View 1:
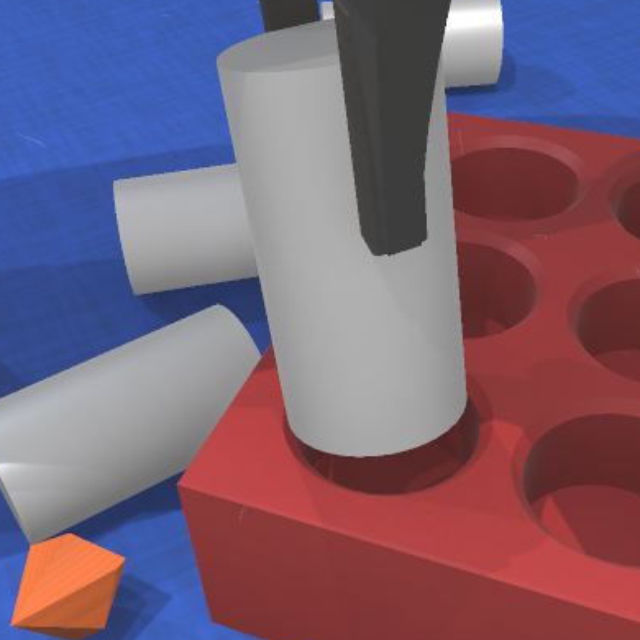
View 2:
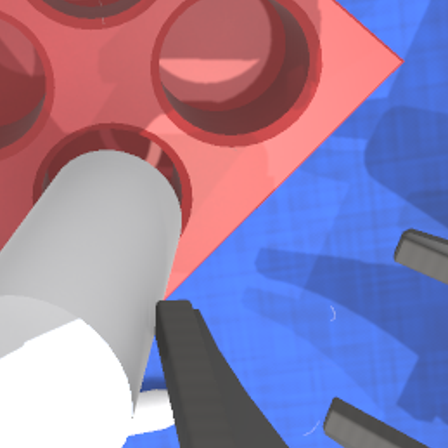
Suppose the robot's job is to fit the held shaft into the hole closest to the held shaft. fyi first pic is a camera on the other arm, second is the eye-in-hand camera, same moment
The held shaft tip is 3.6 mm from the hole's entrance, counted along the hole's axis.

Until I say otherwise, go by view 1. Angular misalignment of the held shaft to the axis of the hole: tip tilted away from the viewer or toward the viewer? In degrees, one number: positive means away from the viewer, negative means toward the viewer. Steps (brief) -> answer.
If it were straight, the held shaft would be seen about 45° from end-on
It's seen about 58° from end-on
Its rear end leans 58 - 45 = 13° away from the viewer, so its tip points toward the viewer
=> -13

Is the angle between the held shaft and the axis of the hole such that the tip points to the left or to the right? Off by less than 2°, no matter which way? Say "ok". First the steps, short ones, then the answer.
Tip at (376, 403)
50 mm back along its center line: (334, 94)
If it were straight, that would be at (372, 122)
The difference has a component of 39.4 px to the left
At about 7.64 px/mm, that's 39.4 / 7.64 = 5.2 mm
Its rear end leans asin(5.2 / 50) = 6° that way, so its tip points to the right
=> right

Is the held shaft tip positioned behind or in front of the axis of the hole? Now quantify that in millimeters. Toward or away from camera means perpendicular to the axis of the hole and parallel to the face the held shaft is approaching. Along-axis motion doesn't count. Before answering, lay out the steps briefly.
View 1: tip at (376, 403), hole at (387, 415)
View 2: tip at (112, 214), hole at (111, 199)
Let g be the gap along the axis, d the offset away from view 1's camera, and s the offset to the right in view 1
s ≈ -1.8 mm
In view 1 it looks 2.0 mm out along the axis: 0.7 g + 0.71 d + 0.01 s = 2.0
In view 2 it looks 0.0 mm across the axis (right is positive): -0.91 d + 0.41 s = 0.0
Solving: g = 3.7 mm, d = -0.8 mm
=> in front, 0.8 mm
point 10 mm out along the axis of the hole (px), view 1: (387, 372)
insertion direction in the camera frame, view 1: [0.06, 0.69, 0.72]
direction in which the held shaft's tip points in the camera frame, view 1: [0.15, 0.82, 0.55]
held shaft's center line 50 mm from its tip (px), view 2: (43, 358)
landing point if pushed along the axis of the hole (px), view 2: (112, 207)
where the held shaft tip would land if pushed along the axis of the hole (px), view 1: (376, 419)

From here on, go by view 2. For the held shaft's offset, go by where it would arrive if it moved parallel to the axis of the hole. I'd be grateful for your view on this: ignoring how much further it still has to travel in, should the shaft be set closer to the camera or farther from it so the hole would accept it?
closer

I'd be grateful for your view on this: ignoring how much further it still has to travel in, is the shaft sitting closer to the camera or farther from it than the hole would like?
farther
